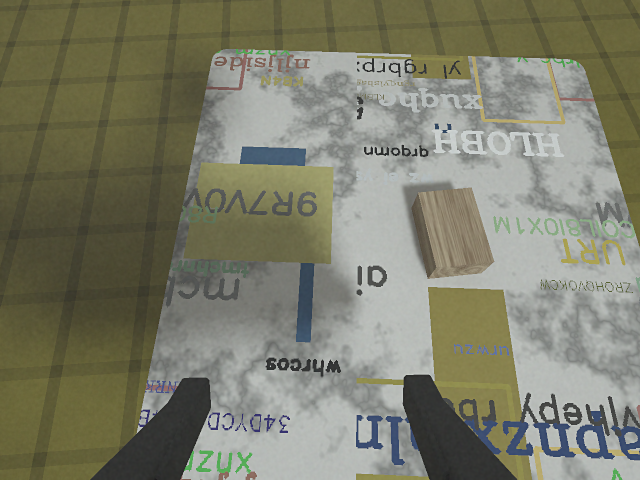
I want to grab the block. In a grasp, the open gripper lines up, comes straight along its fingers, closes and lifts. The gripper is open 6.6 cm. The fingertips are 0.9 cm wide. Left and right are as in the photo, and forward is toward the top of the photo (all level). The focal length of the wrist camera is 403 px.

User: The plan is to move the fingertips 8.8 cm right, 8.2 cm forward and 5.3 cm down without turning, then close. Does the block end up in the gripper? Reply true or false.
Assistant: true

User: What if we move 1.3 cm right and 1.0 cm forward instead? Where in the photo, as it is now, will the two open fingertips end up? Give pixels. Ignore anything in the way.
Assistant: (249, 361) and (435, 359)

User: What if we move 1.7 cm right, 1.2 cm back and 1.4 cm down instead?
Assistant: (262, 432) and (444, 429)
